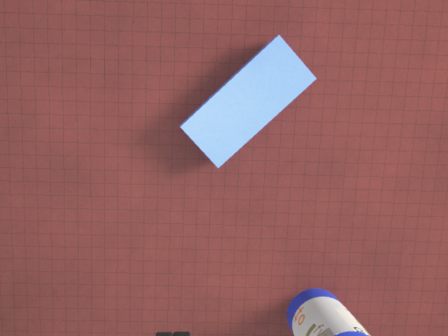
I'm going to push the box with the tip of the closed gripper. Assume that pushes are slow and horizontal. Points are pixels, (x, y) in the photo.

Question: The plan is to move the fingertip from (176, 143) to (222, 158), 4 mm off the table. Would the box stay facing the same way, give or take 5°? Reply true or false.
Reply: false
